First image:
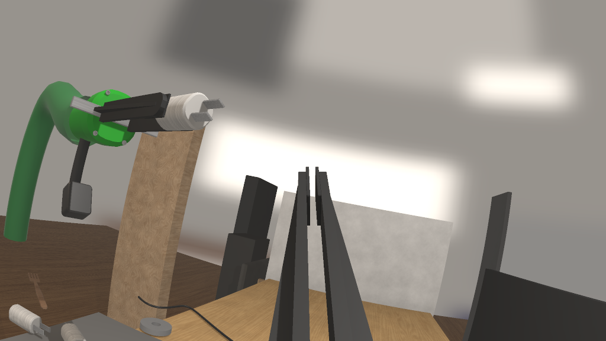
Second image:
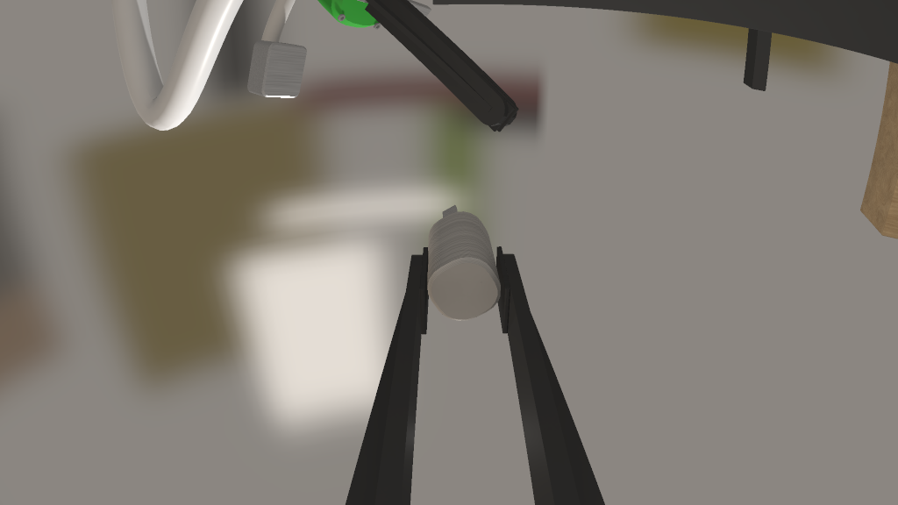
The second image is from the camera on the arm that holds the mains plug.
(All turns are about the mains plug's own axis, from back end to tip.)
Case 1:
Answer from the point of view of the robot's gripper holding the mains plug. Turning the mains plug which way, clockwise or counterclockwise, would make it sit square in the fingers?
clockwise
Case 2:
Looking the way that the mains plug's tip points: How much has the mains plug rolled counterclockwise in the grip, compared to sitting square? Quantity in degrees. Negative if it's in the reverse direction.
30
